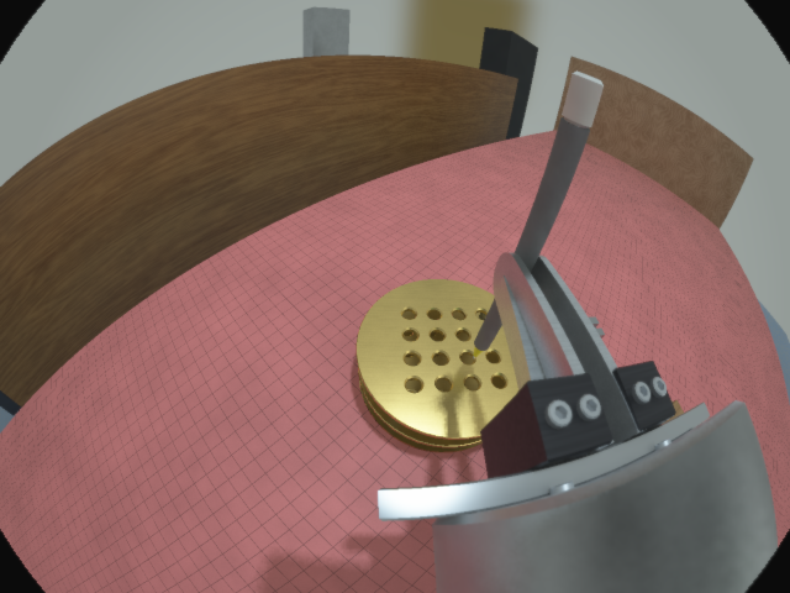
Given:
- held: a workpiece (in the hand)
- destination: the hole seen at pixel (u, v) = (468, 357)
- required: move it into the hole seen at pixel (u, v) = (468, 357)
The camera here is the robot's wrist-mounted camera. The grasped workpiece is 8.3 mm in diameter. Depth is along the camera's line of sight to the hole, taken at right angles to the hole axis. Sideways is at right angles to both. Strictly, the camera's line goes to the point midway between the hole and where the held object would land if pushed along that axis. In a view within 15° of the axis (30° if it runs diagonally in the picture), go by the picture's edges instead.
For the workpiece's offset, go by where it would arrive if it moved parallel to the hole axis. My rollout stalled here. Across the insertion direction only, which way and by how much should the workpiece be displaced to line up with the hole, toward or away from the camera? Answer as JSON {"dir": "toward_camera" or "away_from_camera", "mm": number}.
{"dir": "away_from_camera", "mm": 5.0}

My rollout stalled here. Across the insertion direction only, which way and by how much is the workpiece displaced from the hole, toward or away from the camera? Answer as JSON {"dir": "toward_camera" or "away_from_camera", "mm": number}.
{"dir": "toward_camera", "mm": 5.0}

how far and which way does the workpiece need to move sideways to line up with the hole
3.2 mm left

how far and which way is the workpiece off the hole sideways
3.2 mm right

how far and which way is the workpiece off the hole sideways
3.2 mm right

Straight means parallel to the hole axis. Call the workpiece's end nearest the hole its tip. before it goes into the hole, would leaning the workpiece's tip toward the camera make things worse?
no

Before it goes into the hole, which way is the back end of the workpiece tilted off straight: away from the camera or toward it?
The back end is tilted 5° toward the camera.
